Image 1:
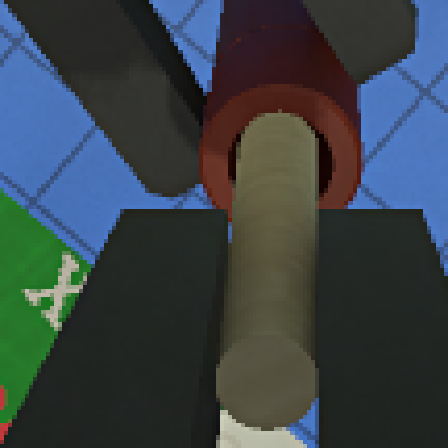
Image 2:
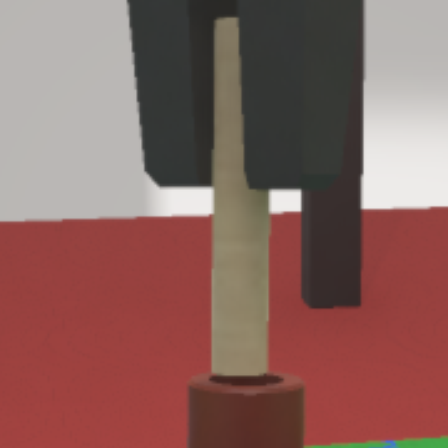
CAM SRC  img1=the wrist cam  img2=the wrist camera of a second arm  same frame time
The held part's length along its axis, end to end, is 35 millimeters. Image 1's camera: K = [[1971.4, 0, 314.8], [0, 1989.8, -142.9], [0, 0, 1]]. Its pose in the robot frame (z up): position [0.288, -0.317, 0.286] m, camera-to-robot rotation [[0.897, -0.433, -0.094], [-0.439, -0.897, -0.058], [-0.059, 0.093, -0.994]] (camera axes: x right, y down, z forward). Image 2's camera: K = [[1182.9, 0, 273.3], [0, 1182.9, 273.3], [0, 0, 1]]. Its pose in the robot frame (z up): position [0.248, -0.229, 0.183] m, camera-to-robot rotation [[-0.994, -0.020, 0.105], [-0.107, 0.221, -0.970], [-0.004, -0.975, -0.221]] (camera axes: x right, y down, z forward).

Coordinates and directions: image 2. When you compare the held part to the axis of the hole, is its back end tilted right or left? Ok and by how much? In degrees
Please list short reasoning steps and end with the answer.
Tip at (239, 371)
20 mm back along its center line: (241, 172)
If it were straight, that would be at (241, 172)
The difference has a component of 0.0 px right
At about 10.05 px/mm, that's 0.0 / 10.05 = 0.0 mm
Its back end leans asin(0.0 / 20) = 0° that way
Final answer: 0°

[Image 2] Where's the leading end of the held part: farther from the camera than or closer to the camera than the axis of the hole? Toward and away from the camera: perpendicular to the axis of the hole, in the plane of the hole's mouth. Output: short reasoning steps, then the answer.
Image 2: tip at (239, 371), hole at (246, 379)
Image 1: tip at (278, 149), hole at (280, 164)
Let g be the gap along the axis, d the offset away from image 2's camera, and s the offset to the right in image 2
s ≈ -0.8 mm
In image 2 it looks 0.8 mm out along the axis: 0.98 g + 0.17 d = 0.8
In image 1 it looks -1.1 mm out along the axis: 0.37 g + 0.75 d + 0.55 s = -1.1
Solving: g = 1.1 mm, d = -1.4 mm
Final answer: closer

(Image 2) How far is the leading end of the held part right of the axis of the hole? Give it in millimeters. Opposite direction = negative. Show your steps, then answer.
Tip at (239, 371), hole at (246, 379)
Gap along the axis ≈ 1.0 mm
Pushed straight in, it lands at (239, 381)
Its miss has a component of 7.4 px left
Scale that way ≈ 9.84 px/mm
Offset = 7.4 / 9.84 = 0.8 mm
Final answer: -0.8
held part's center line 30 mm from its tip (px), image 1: (268, 341)
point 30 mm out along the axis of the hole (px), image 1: (271, 358)
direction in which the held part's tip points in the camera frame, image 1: [0.00, -0.22, 0.98]
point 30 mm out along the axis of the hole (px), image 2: (250, 82)
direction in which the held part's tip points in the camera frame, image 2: [-0.01, 1.00, 0.08]
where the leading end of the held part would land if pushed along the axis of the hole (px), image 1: (278, 144)
